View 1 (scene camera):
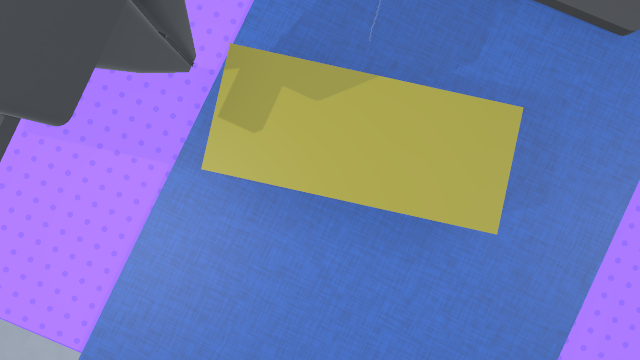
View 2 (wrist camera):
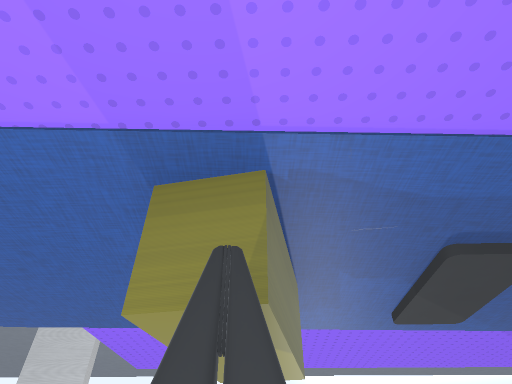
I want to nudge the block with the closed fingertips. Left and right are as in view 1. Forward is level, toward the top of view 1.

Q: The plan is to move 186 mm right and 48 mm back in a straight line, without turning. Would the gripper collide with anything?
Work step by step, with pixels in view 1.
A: Path of the gripper's tip: (188, 62) to (563, 159)
Height above the table: 56 mm to 56 mm
After 18 mm, a finger hits the block at (229, 52).
Answer: Yes.
